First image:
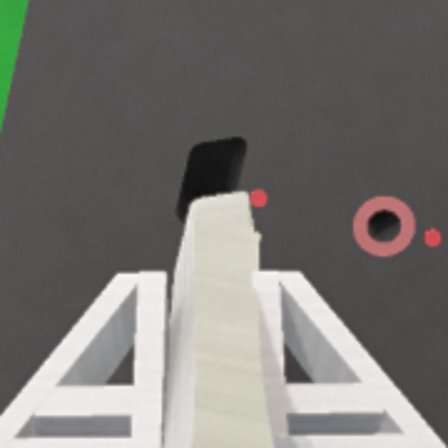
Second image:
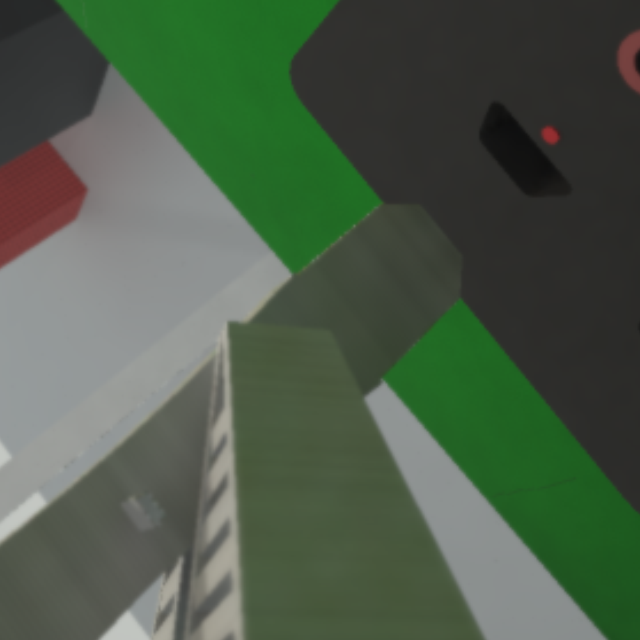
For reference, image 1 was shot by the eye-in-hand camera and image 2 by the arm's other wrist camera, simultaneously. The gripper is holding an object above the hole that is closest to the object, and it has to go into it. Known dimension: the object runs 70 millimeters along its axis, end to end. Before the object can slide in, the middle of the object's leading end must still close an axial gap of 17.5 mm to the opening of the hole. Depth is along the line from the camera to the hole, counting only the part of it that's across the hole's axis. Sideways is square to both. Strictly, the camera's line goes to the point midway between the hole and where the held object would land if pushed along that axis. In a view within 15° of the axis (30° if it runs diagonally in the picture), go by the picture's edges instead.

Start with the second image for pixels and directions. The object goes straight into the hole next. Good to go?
Yes. It's lined up and straight, so push it straight in.
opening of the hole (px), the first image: (209, 186)
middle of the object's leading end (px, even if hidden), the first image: (208, 231)
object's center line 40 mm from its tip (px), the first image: (211, 416)
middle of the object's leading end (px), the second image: (433, 235)
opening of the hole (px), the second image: (518, 156)
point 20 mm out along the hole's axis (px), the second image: (419, 246)
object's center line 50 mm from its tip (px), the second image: (57, 580)
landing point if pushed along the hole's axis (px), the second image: (518, 157)
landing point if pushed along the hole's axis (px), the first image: (208, 187)

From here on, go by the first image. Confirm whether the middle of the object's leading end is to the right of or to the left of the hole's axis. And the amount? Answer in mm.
0 mm
